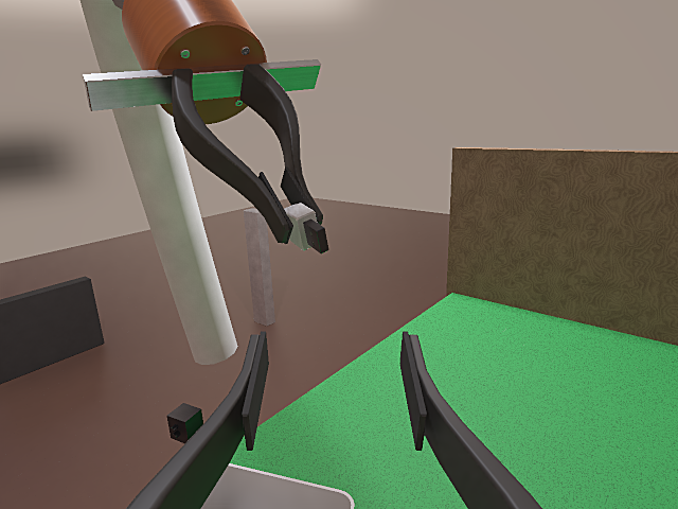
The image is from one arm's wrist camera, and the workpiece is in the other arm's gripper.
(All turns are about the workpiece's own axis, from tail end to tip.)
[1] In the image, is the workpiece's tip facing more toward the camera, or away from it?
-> Toward
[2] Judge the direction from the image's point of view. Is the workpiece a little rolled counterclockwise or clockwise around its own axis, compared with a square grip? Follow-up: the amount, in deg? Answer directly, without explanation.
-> Counterclockwise, 10°
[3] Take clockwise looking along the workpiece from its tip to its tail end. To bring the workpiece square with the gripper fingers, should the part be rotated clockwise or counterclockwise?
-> Clockwise
